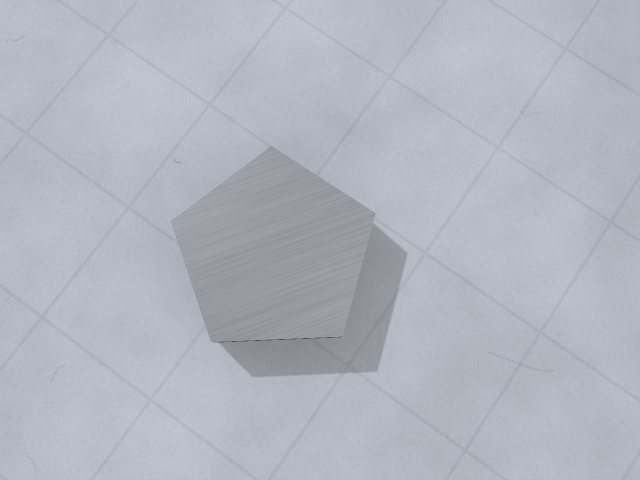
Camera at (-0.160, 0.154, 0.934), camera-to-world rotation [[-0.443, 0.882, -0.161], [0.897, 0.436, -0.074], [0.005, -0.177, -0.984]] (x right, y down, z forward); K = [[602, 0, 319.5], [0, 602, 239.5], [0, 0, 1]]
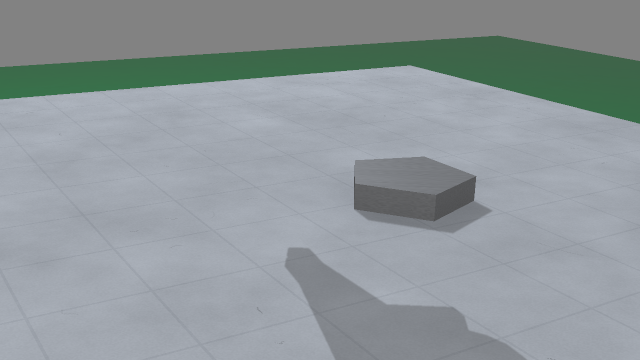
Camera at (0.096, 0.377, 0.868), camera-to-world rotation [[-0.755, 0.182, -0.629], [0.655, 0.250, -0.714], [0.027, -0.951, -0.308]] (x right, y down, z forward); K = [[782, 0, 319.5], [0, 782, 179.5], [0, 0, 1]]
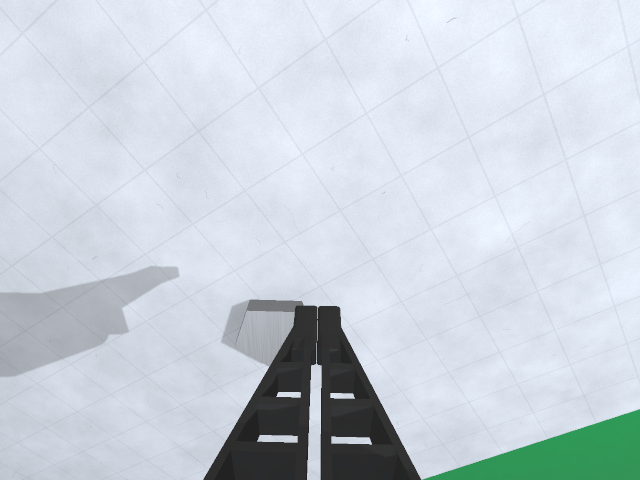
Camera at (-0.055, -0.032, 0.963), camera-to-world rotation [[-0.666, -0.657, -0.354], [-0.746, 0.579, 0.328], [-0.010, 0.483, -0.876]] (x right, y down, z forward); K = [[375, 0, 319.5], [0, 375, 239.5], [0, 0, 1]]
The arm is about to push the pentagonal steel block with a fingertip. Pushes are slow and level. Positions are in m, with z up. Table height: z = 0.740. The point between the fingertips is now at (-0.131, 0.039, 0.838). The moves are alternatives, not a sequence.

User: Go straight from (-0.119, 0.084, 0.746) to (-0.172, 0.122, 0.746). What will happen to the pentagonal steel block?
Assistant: It slides along with almost no turn.

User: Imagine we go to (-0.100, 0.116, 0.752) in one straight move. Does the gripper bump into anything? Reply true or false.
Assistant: false

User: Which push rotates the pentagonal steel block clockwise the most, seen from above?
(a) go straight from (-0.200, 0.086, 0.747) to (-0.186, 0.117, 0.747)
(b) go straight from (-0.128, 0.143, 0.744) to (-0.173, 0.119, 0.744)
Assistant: (b)

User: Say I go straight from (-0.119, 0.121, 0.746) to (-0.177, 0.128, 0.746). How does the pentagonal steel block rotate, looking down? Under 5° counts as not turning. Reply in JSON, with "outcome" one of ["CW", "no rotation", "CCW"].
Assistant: {"outcome": "no rotation"}

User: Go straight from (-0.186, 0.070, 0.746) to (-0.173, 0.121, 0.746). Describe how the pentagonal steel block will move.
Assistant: It slides, and turns counterclockwise by about 25° (seen from above).
